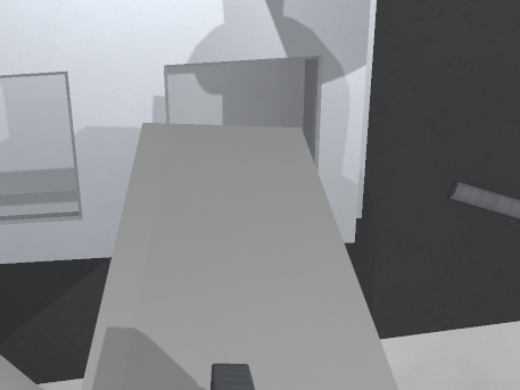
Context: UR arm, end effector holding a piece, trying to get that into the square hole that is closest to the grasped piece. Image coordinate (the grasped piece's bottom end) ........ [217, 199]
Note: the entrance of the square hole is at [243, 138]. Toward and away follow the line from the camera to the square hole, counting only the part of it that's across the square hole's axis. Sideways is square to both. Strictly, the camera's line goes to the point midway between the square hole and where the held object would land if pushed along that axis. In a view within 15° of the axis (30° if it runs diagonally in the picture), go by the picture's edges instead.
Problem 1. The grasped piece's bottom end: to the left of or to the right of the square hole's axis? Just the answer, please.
left
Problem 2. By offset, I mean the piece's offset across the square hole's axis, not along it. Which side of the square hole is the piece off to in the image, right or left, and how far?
Left, 12 mm
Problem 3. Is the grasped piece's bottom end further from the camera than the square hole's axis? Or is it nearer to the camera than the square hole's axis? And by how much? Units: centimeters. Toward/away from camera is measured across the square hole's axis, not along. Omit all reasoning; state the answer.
further, 0.1 cm
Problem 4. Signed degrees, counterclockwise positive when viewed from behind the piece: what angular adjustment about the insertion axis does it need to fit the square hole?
+4
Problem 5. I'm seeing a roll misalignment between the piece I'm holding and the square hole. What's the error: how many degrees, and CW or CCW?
4° CW
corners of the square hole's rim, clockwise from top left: [167, 68], [319, 59], [313, 202], [173, 211]
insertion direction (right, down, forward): [-0.02, -0.47, 0.88]
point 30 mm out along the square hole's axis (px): [257, 170]
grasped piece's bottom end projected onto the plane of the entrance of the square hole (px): [205, 154]
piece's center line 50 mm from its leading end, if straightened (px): [239, 284]
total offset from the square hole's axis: 1.2 cm
